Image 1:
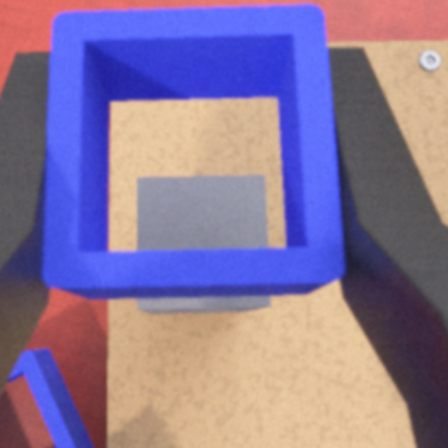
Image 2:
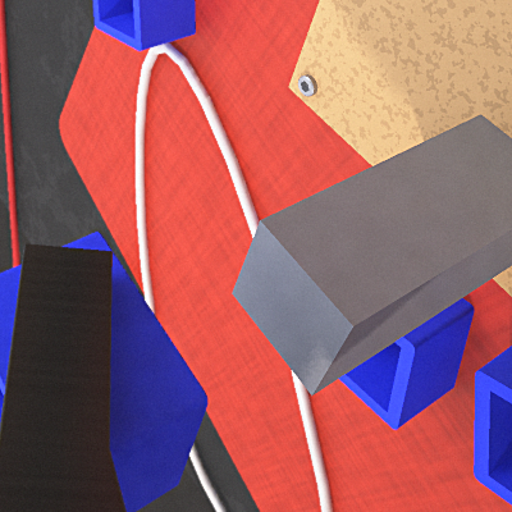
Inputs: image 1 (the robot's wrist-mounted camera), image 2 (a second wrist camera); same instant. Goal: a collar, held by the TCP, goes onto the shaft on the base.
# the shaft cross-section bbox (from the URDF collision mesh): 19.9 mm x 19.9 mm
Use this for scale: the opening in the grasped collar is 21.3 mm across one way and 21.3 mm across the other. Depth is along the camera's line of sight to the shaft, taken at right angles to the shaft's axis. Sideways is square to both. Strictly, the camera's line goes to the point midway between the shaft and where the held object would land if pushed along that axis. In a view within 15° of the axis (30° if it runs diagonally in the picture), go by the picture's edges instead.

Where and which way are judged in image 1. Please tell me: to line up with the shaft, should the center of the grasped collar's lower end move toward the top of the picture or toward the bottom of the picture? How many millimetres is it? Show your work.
Leading end at (195, 182), shaft at (202, 240)
Gap along the axis ≈ 23.9 mm
Pushed straight on, it lands at (192, 210)
Its miss has a component of 30.1 px toward the top of the picture
Scale that way ≈ 6.59 px/mm
Offset = 30.1 / 6.59 = 4.6 mm
Final answer: Down, 4.6 mm
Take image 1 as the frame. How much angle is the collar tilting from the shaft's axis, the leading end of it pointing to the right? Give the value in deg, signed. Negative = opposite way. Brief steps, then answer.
Leading end at (195, 182)
20 mm back along its center line: (190, 141)
If it were straight, that would be at (198, 145)
The difference has a component of 7.9 px to the left
At about 10.24 px/mm, that's 7.9 / 10.24 = 0.8 mm
Its rear end leans asin(0.8 / 20) = 2° that way, so its leading end points to the right
Final answer: 2
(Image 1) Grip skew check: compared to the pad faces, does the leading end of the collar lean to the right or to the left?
Right
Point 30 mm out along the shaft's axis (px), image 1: (209, 212)
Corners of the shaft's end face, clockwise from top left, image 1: (137, 176), (265, 174), (271, 306), (136, 309)
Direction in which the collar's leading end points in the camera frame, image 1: [0.03, 0.31, 0.95]
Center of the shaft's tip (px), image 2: (286, 308)
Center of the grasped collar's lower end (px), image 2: (138, 357)
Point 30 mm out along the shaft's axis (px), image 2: (120, 401)
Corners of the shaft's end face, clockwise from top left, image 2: (260, 220), (353, 326), (312, 395), (231, 293)
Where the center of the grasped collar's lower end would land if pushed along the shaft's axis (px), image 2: (264, 289)
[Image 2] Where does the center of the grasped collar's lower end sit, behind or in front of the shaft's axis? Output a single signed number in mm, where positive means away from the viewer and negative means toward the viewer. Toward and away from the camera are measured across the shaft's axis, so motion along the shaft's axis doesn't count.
2.9
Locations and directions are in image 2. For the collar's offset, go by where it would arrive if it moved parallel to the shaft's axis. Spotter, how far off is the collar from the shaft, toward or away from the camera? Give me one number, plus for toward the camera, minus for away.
-2.9 mm
